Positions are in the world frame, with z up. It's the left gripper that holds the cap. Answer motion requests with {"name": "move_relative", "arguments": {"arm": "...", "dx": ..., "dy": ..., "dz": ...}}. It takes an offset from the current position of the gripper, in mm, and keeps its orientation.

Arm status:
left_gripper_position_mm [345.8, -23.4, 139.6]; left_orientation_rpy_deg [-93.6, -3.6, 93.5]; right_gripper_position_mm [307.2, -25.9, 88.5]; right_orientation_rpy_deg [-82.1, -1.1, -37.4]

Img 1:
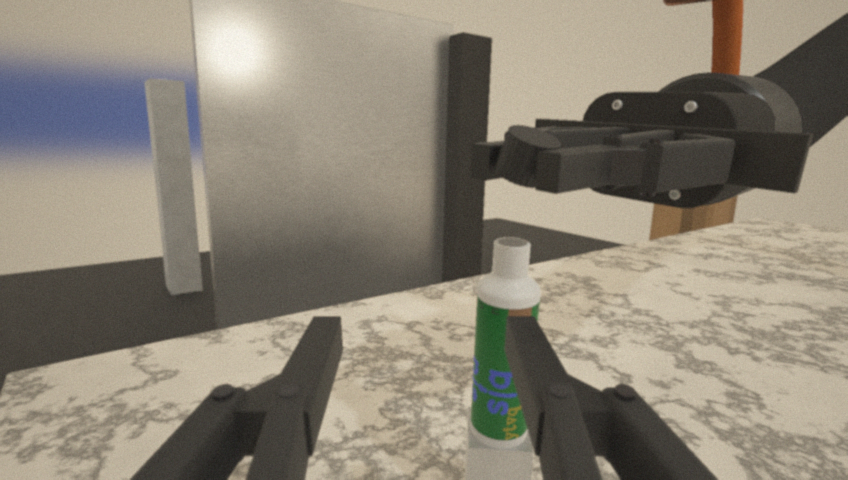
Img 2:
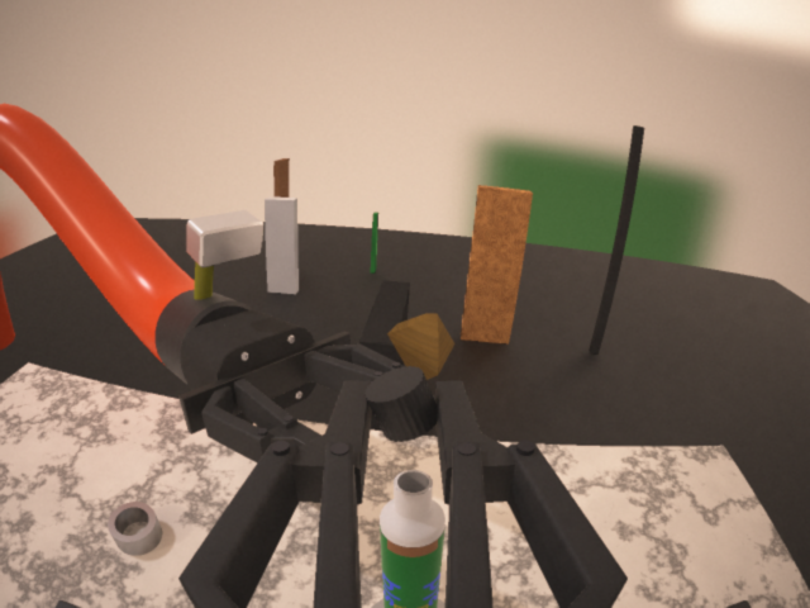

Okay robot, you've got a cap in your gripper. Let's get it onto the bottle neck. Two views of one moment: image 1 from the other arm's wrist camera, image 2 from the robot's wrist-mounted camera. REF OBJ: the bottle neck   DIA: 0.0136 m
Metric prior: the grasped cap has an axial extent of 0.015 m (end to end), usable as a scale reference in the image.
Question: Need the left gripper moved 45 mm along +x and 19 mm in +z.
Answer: {"name": "move_relative", "arguments": {"arm": "left", "dx": 45.0, "dy": 0.0, "dz": 19.0}}
